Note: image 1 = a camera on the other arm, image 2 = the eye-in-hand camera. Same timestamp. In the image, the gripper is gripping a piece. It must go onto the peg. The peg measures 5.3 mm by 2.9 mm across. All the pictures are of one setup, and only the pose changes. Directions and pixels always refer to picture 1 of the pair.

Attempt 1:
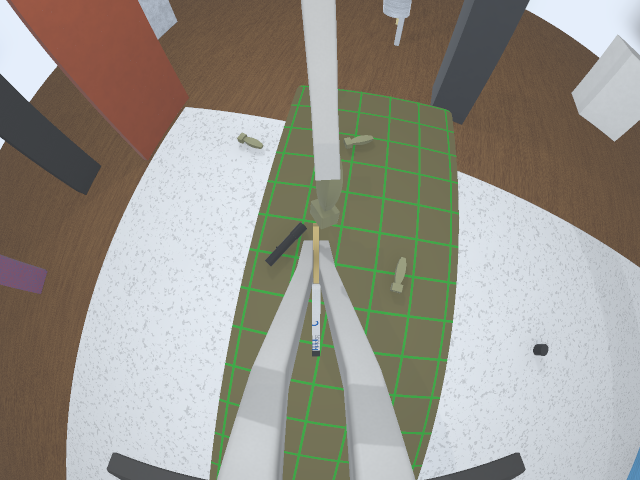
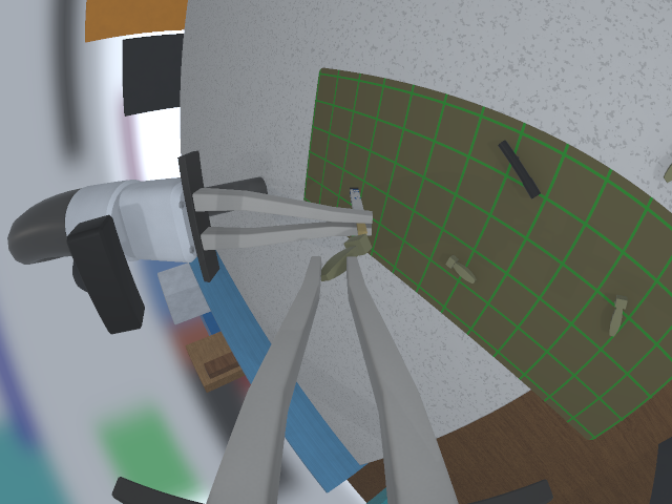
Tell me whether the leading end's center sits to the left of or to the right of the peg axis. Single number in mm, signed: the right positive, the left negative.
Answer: 3.6

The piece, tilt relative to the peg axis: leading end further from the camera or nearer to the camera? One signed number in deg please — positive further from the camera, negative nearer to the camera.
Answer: 32.4

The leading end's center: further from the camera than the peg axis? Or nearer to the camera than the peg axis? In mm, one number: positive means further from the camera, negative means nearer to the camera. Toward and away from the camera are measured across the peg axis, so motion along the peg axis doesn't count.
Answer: -0.9

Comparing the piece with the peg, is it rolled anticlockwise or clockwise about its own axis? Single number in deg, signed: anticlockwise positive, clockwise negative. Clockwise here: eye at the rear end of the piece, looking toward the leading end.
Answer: 29.1
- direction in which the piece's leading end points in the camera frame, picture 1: [-0.08, 0.56, 0.83]
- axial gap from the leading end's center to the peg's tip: 3.7 mm

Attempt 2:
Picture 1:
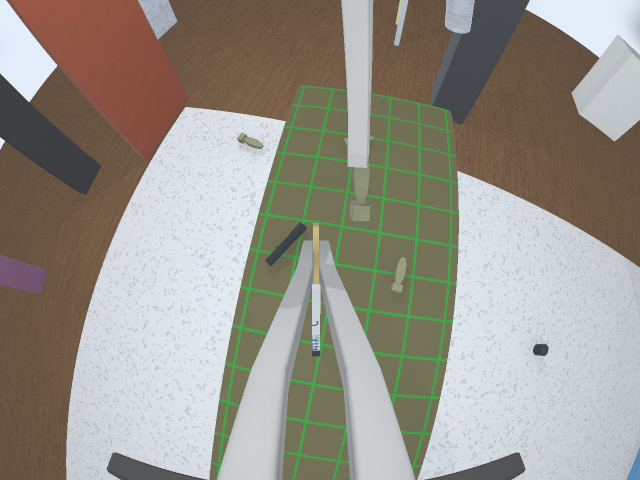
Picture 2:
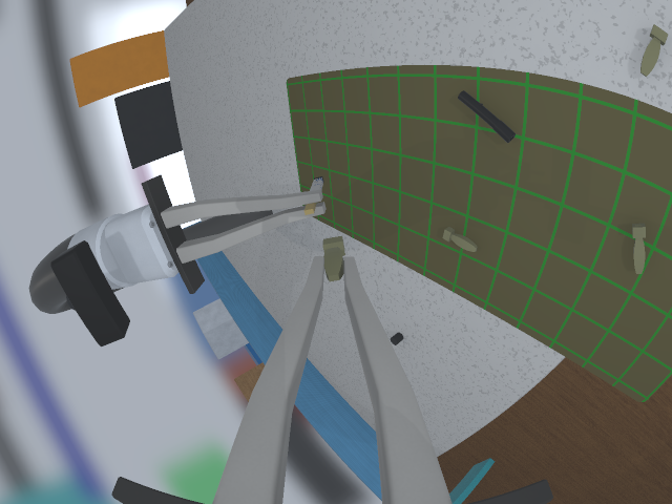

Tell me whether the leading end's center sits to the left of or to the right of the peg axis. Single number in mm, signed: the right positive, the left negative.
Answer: 21.9

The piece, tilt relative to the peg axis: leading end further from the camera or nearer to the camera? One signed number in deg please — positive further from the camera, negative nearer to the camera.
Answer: -1.0

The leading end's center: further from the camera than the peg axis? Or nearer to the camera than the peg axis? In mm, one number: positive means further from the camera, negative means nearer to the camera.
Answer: 11.4

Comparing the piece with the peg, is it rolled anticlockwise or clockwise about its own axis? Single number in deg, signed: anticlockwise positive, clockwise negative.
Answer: -1.9
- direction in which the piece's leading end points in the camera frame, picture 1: [0.00, 0.92, 0.38]
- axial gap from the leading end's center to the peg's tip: 0.5 mm

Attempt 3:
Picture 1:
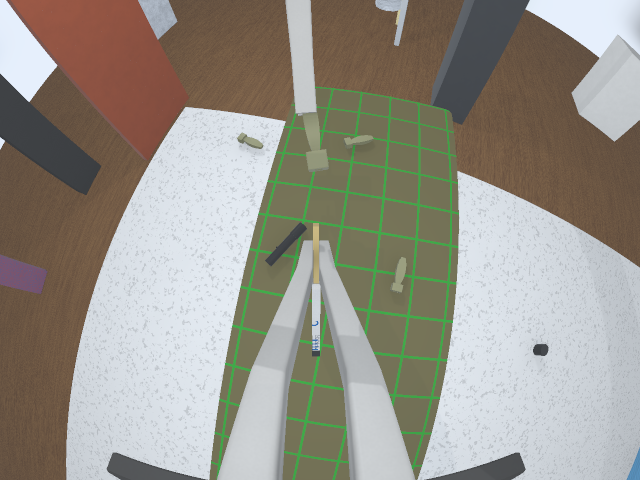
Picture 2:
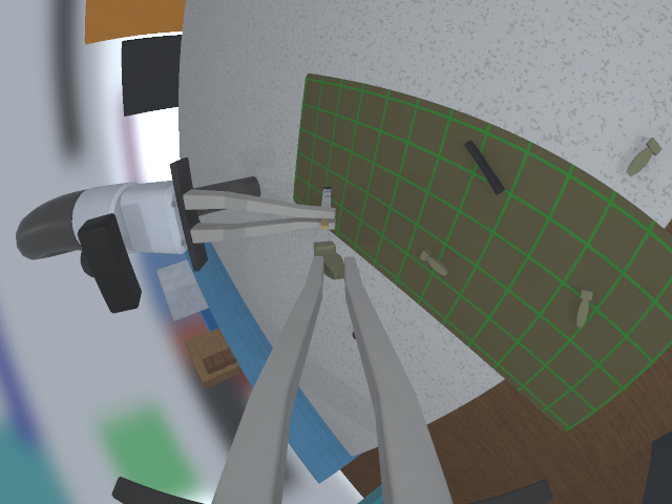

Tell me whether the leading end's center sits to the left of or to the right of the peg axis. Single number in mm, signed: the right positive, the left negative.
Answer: 1.2

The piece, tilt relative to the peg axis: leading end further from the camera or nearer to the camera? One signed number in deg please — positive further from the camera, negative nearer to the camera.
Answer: -13.6

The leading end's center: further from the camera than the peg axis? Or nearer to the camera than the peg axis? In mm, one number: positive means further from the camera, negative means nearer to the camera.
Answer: 0.0

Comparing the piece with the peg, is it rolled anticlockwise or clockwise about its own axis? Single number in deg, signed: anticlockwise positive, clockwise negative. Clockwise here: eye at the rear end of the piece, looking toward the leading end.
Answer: 0.0
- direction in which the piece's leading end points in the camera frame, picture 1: [0.15, 0.97, 0.17]
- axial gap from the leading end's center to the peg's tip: 27.0 mm
